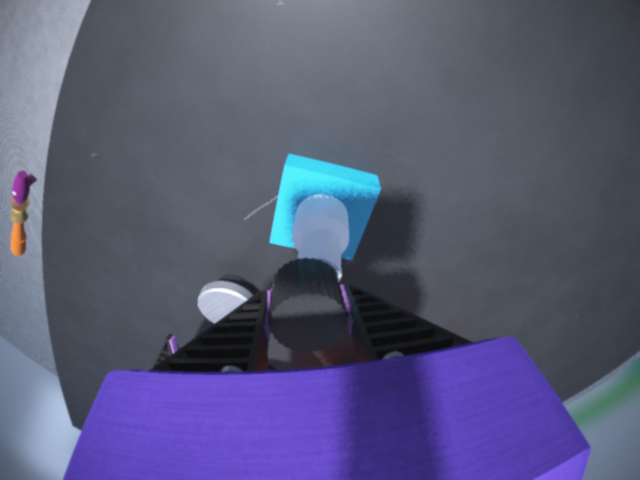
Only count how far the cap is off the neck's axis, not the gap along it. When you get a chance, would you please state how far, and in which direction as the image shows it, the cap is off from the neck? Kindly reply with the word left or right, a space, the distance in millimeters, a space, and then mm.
left 4.8 mm
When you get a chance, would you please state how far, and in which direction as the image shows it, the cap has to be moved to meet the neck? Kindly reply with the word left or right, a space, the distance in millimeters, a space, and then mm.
right 4.8 mm
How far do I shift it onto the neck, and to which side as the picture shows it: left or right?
4.8 mm to the right
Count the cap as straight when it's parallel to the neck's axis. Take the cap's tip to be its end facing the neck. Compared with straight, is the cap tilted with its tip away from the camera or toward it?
It's tilted with its tip away from the camera.
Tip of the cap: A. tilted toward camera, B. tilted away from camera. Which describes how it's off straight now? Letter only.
B
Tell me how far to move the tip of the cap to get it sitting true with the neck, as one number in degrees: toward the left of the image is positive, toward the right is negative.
-6°
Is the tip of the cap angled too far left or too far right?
Too far left
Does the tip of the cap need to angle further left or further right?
Further right
